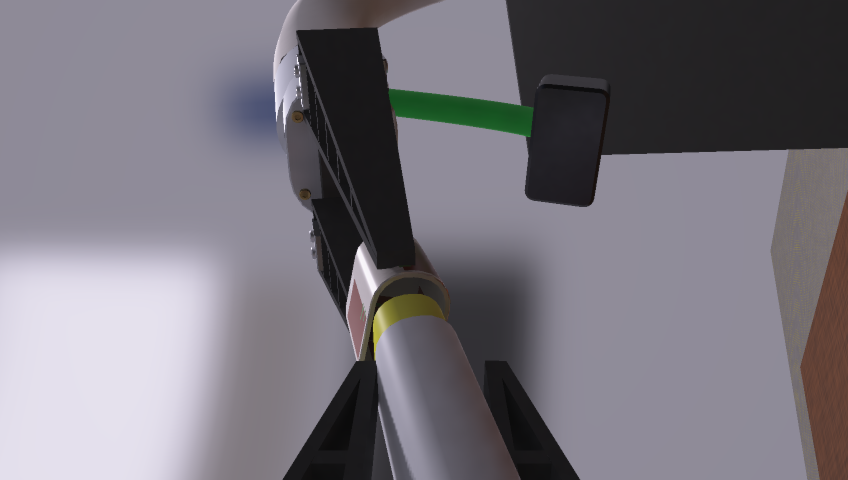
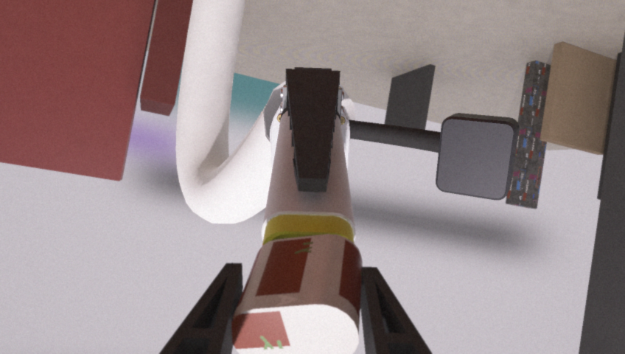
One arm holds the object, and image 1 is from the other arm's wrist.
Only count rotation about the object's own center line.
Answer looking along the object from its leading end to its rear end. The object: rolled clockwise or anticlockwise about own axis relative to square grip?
Clockwise
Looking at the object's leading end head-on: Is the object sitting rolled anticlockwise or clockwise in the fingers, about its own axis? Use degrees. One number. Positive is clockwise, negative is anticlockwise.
+13.9
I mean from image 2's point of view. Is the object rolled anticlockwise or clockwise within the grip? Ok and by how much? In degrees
Anticlockwise, 13.9°
